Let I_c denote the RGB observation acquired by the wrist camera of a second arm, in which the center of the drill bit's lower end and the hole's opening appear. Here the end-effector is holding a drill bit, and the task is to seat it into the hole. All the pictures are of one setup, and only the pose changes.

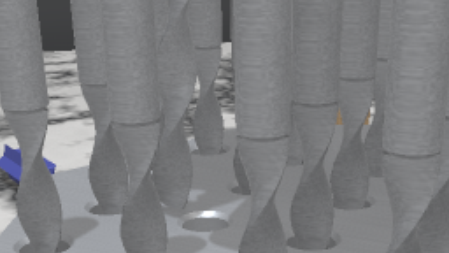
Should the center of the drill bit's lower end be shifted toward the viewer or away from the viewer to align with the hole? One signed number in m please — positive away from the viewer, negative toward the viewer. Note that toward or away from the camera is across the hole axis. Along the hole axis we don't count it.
-0.0072

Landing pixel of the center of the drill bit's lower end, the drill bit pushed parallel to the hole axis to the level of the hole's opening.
(172, 212)

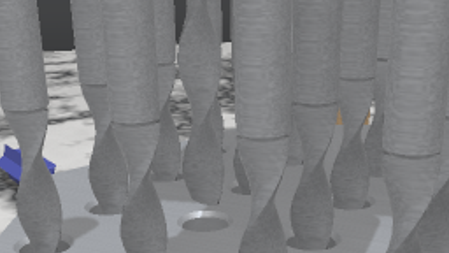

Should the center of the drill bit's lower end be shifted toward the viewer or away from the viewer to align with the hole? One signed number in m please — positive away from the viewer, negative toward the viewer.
0.0000

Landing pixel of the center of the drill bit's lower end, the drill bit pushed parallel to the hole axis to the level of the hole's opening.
(205, 220)

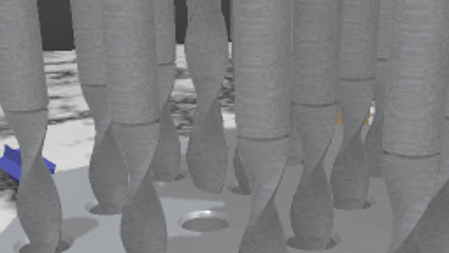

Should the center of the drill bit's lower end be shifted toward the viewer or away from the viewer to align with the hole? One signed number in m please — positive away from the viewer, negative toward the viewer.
-0.0013

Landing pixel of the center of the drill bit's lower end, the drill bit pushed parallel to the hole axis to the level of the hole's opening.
(208, 219)

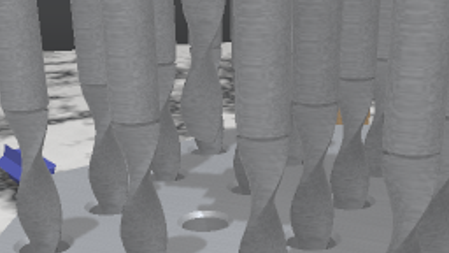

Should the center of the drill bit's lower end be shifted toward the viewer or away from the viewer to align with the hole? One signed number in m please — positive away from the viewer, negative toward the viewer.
-0.0046

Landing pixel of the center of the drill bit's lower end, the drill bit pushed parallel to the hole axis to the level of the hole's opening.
(204, 214)
